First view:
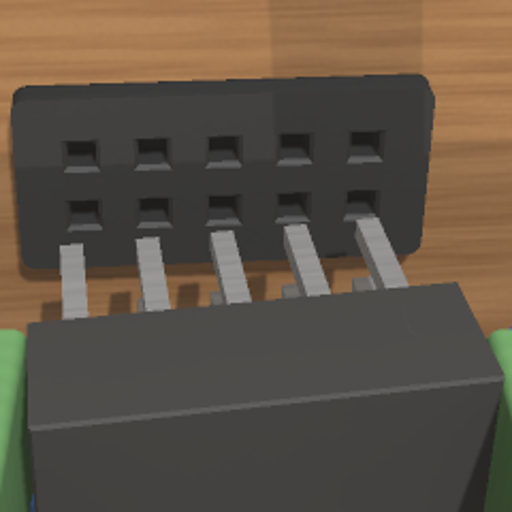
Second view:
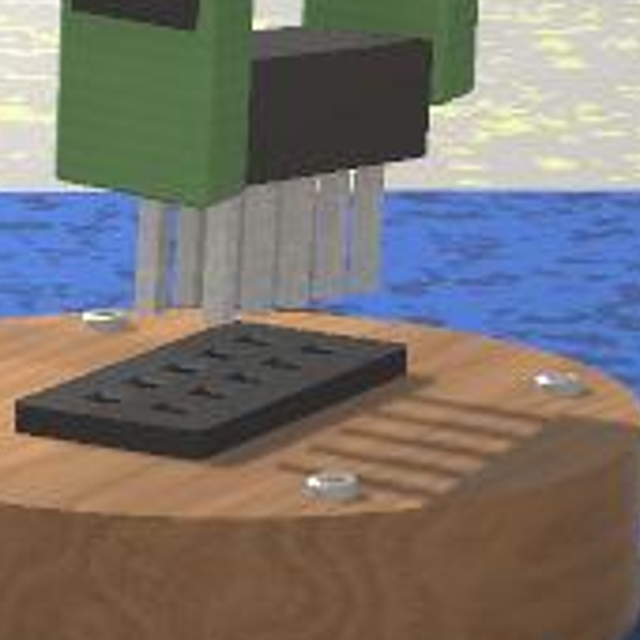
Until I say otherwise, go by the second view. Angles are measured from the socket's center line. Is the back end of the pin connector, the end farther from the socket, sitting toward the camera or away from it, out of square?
Away from it

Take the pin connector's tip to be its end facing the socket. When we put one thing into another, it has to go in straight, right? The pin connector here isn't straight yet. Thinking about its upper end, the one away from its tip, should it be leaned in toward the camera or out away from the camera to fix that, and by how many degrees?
In toward the camera, 3.9 degrees.

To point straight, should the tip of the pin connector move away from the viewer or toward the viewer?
away

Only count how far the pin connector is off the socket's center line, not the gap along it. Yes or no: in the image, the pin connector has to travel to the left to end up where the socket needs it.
Yes

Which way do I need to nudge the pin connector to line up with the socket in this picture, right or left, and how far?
Left, 4.4 mm

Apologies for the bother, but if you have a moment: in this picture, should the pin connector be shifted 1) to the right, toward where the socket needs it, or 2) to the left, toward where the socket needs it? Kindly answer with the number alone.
2

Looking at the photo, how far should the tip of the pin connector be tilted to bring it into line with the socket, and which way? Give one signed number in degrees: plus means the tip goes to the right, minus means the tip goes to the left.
2.3°

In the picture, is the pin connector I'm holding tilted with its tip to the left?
Yes

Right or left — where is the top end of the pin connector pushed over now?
It is pushed over to the right.

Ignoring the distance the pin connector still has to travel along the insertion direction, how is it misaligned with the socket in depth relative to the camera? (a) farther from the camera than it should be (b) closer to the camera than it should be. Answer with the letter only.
b

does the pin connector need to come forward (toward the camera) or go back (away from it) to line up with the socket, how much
back, 3.5 mm
